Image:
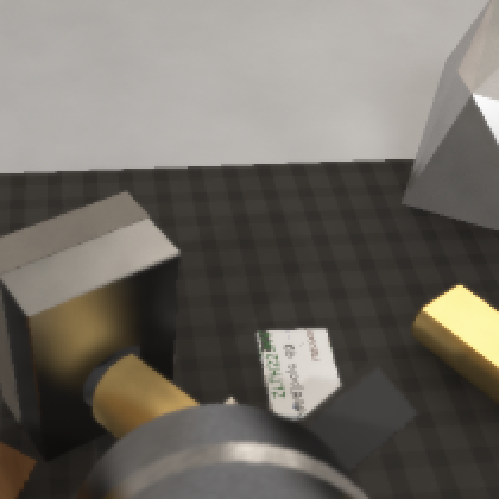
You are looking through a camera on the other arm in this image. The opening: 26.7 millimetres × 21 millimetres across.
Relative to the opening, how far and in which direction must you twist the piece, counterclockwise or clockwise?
Twist it 16° clockwise.

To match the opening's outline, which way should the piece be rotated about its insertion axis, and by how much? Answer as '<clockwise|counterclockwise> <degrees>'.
clockwise 16

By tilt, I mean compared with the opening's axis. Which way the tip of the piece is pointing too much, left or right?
It points too much to the left.

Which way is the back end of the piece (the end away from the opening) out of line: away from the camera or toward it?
Toward it

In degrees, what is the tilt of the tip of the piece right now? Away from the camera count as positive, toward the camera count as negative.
+5°

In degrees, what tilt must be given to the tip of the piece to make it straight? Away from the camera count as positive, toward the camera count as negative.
-5°
